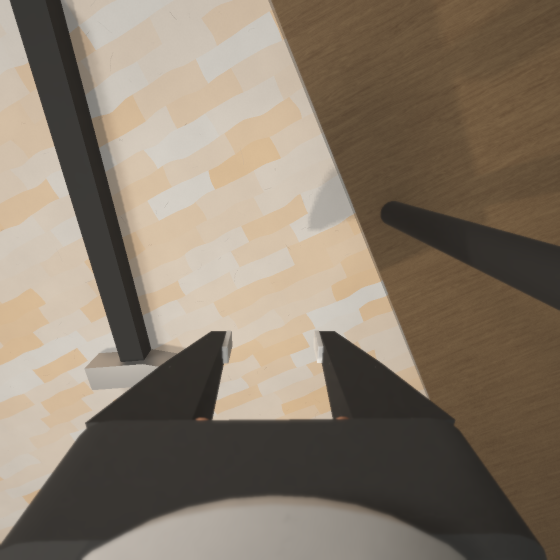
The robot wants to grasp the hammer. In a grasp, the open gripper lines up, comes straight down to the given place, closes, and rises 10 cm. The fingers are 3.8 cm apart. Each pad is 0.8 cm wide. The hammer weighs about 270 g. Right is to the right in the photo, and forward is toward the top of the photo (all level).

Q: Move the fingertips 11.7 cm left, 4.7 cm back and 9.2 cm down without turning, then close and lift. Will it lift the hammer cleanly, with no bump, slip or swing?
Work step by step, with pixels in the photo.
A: Open fingertips: (102, 330) and (150, 330)
Their height above the table: 1.1 cm
Way in: clear.
The fingers overlap it by 0.5 cm from their tips.
Width at the pads: 1.9 cm
Once gripped, the pads press on it about 5° from head-on.
Weight: about 270 g
Center of mass: (129, 346), 1.5 cm horizontally from the middle of where it's gripped
The pads can hold that.
Answer: Yes

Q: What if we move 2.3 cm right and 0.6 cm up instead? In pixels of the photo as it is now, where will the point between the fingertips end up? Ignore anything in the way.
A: (324, 344)

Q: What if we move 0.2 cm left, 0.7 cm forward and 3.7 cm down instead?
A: (269, 293)

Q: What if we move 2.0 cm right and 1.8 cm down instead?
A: (311, 319)

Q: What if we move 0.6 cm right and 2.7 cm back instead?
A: (285, 385)
